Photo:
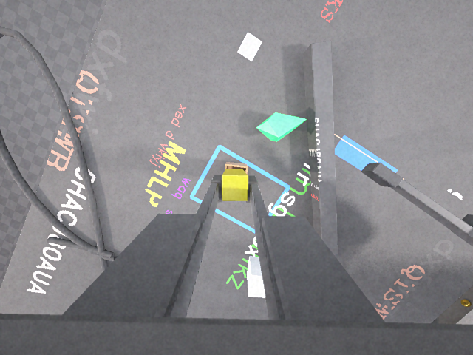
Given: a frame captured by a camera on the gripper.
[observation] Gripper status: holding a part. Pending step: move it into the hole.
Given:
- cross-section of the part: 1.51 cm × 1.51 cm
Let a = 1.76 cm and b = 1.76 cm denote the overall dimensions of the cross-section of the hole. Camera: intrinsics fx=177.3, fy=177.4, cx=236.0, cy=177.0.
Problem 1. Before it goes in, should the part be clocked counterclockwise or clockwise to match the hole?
clockwise
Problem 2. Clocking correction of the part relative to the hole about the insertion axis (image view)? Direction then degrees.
CW 5 deg
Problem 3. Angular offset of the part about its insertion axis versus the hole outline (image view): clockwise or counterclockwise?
counterclockwise
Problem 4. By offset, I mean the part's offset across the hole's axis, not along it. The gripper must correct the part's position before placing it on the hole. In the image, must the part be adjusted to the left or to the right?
To the right
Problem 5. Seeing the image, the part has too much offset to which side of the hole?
The left
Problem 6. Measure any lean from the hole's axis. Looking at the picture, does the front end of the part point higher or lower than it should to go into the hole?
lower
